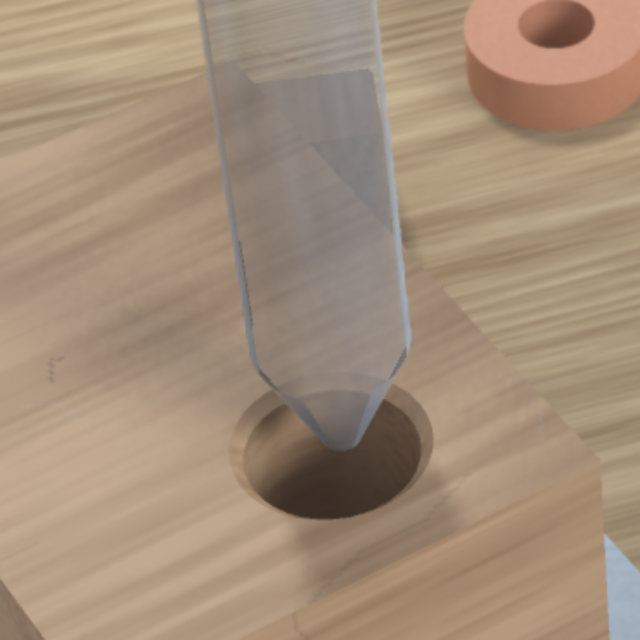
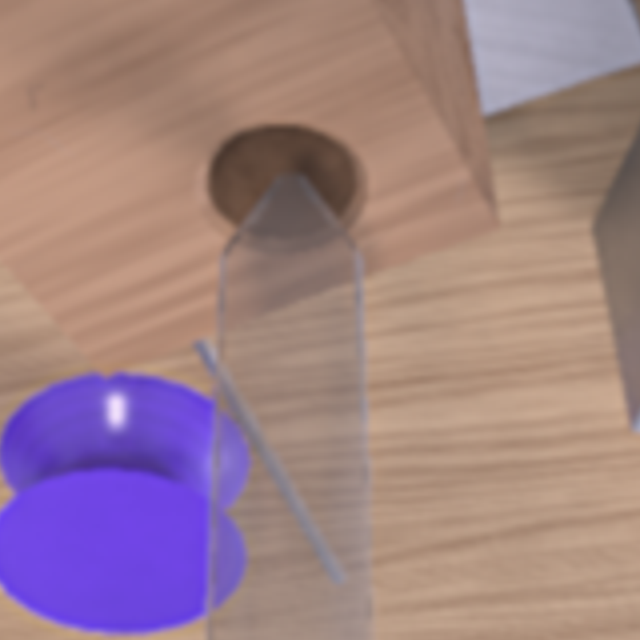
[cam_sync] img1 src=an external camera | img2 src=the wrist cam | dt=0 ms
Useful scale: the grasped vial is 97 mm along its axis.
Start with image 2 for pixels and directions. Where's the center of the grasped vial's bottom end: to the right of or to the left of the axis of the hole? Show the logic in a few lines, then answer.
Tip at [291, 185], hole at [281, 189]
Gap along the axis ≈ 0.2 mm
Pushed straight in, it lands at [291, 184]
Its miss has a component of 9.7 px to the right
Scale that way ≈ 10.91 px/mm
Offset = 9.7 / 10.91 = 0.9 mm
=> Right
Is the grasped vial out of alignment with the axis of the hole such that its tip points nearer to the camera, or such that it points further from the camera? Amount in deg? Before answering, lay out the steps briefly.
If it were straight, the grasped vial would be seen about 37° from end-on
It's seen about 41° from end-on
Its tail end leans 41 - 37 = 4° further from the camera, so its tip points nearer to the camera
=> 4° nearer
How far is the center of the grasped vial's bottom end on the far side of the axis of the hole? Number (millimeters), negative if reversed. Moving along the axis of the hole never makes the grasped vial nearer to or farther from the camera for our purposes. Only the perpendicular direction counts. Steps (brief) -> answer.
Image 2: tip at [291, 185], hole at [281, 189]
Image 1: tip at [341, 435], hole at [331, 444]
Let g be the gap along the axis, d the offset away from image 2's camera, and s the offset to the right in image 2
s ≈ 0.9 mm
In image 2 it looks -0.4 mm out along the axis: 0.61 g + 0.79 d = -0.4
In image 1 it looks 0.6 mm out along the axis: 0.7 g - 0.72 d - 0.03 s = 0.6
Solving: g = 0.2 mm, d = -0.7 mm
=> -0.7
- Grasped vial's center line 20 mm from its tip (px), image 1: [319, 260]
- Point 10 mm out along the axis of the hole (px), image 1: [320, 353]
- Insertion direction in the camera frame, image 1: [0.05, 0.71, 0.70]
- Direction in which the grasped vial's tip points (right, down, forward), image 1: [0.05, 0.67, 0.74]
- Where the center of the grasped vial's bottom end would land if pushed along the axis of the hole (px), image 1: [342, 437]
